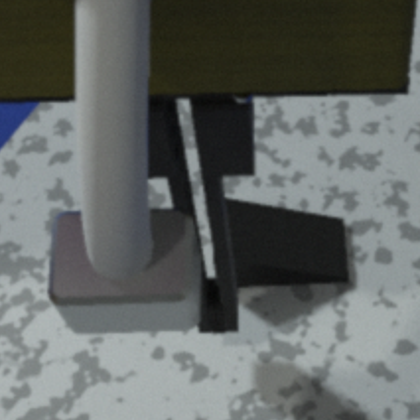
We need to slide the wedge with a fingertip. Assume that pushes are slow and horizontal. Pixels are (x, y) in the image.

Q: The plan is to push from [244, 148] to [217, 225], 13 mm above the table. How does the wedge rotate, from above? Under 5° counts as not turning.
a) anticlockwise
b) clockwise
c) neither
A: a

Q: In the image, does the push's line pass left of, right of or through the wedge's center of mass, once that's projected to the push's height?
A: Left of it

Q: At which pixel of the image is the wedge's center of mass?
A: [265, 245]

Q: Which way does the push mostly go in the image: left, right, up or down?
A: down
